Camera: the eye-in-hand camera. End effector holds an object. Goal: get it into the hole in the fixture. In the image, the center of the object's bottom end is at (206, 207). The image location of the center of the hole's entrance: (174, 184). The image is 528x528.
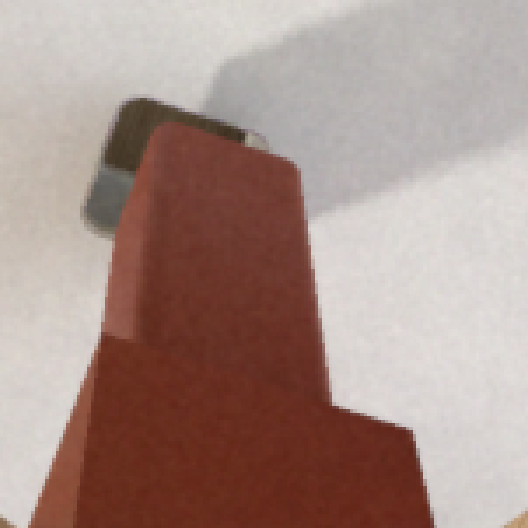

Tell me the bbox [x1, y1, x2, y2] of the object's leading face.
[109, 116, 306, 295]
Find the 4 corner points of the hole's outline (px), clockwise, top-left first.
(126, 93), (273, 142), (220, 271), (79, 226)
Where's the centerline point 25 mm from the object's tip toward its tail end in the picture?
(205, 271)
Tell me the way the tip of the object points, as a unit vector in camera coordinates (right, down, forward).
[0.03, -0.38, 0.92]
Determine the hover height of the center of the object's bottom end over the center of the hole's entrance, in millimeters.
18.9
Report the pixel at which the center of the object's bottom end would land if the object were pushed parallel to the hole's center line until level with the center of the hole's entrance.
(206, 167)
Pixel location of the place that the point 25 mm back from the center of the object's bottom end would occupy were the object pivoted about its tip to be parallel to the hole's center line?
(205, 271)
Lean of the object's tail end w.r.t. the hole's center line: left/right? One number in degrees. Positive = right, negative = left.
0
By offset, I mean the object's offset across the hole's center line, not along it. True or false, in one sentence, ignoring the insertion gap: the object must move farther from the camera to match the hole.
True, it must move farther from the camera.
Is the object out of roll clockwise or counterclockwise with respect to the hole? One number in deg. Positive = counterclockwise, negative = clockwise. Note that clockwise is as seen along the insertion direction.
0
